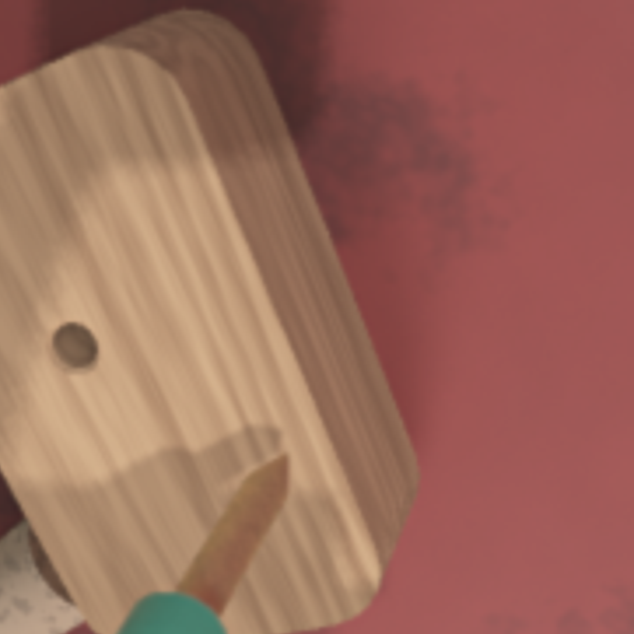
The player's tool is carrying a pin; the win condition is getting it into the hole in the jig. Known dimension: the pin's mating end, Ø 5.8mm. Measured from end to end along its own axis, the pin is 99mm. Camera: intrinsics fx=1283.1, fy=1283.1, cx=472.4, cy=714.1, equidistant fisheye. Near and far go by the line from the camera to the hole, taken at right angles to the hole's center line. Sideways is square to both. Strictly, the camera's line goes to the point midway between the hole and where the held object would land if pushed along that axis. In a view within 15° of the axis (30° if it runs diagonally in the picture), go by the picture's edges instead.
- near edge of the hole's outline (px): (84, 330)
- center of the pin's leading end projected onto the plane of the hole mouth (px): (310, 416)
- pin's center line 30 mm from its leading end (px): (206, 587)
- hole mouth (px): (72, 347)
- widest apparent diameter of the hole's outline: 50 px
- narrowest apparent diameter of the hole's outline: 41 px

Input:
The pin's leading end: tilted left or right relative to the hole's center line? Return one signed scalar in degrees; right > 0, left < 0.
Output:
0
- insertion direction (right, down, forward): [0.17, -0.63, 0.76]
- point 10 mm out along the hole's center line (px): (40, 378)

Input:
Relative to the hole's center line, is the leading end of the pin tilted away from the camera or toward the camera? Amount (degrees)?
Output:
0°

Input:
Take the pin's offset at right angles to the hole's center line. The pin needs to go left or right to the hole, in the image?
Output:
Left

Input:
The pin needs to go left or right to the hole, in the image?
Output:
Left
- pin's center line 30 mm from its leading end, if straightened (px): (206, 587)
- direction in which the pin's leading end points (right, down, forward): [0.17, -0.63, 0.76]
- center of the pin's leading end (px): (286, 456)
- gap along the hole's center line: 11 mm
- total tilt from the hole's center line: 0°
